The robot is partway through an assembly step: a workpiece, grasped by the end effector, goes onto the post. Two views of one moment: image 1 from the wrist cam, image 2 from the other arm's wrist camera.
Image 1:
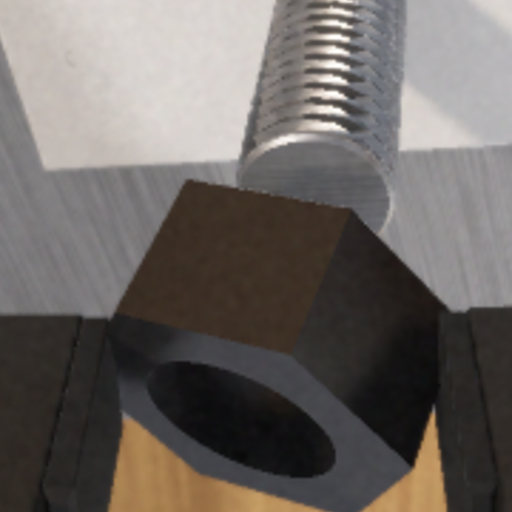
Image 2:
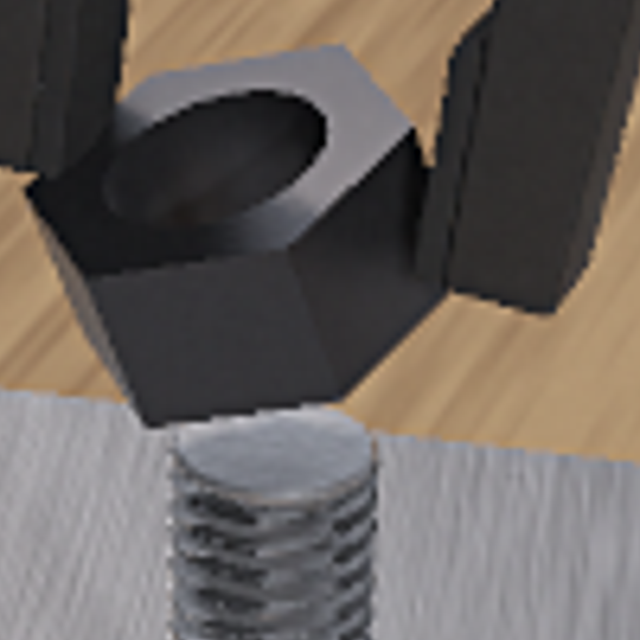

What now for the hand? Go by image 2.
Swing the workpiece's back end 19 deg right and 8 deg farther from the camera, pivoting on its leading end. Then push it straight on.
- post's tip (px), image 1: (313, 200)
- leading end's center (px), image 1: (299, 282)
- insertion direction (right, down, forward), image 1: [0.11, -0.52, 0.85]
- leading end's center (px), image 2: (274, 310)
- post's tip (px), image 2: (274, 443)
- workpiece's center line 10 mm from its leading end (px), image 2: (231, 199)
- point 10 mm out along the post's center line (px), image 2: (277, 322)
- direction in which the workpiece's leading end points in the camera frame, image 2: [0.23, 0.73, 0.65]
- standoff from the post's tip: 11.0 mm
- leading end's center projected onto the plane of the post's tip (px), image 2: (271, 442)
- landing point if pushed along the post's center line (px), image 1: (311, 200)
